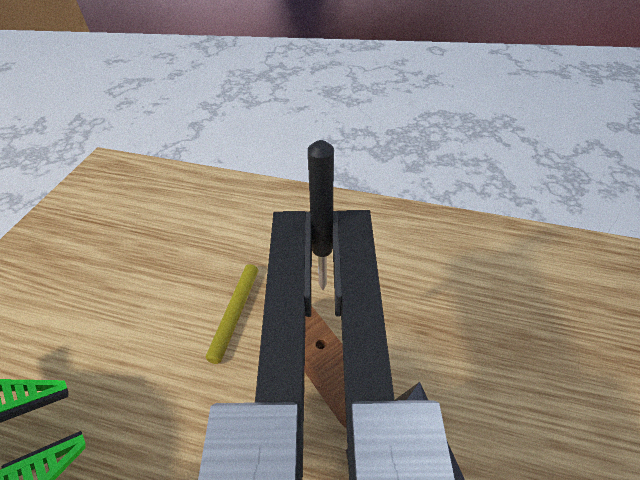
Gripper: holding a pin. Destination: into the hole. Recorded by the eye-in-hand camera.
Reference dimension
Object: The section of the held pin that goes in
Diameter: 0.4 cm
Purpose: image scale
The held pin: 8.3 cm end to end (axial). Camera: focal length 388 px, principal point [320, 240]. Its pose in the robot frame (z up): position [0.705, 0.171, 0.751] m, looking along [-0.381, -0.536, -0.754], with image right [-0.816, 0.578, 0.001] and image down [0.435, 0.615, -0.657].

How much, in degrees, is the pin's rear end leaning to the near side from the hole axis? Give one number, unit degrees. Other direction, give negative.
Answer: 1

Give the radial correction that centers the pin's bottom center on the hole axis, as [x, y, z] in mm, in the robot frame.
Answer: [5.5, 6.3, 0.0]

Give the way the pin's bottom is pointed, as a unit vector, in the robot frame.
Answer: [-0.02, 0.00, -1.00]

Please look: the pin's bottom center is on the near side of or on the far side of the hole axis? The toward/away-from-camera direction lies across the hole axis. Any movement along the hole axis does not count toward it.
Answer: far side

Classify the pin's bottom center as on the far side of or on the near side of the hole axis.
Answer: far side

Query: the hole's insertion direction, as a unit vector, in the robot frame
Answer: [0.00, 0.00, -1.00]

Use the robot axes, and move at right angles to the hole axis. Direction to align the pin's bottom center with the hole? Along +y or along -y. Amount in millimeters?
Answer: 6.3 mm +y

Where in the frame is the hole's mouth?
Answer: [320, 343]

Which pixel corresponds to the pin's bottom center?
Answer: [322, 290]

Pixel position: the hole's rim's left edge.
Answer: [315, 343]

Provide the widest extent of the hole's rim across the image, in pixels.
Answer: 10

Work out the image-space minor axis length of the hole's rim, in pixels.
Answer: 9

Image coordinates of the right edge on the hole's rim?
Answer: [325, 344]

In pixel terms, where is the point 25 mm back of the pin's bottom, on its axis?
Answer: [322, 258]

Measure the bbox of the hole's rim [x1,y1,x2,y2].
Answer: [315, 339, 325, 348]

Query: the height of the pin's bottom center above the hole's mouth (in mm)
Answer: 39.6

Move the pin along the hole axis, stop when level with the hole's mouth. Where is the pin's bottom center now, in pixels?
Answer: [322, 330]

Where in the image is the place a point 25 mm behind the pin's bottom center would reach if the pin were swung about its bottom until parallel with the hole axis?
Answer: [323, 257]
